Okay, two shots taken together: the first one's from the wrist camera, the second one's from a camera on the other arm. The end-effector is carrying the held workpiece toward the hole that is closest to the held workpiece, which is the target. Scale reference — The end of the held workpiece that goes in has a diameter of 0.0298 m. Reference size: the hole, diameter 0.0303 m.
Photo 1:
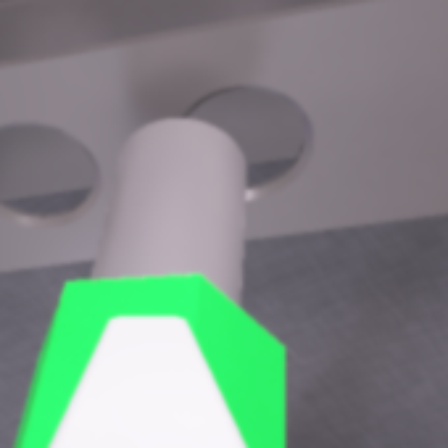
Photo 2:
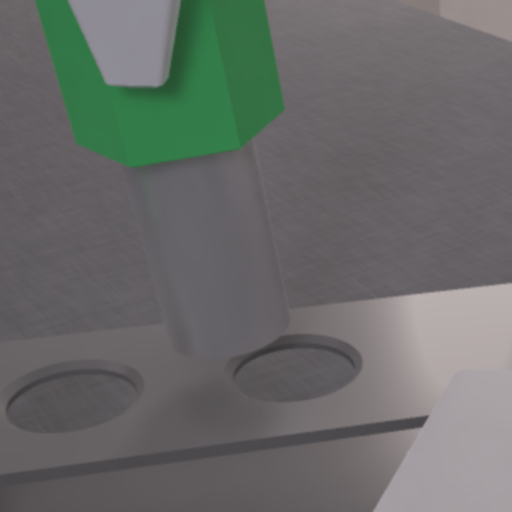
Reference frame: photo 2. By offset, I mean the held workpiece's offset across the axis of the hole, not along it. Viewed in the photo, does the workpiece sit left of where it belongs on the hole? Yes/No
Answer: Yes
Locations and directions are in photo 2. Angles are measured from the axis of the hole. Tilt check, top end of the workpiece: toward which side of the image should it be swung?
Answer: Right
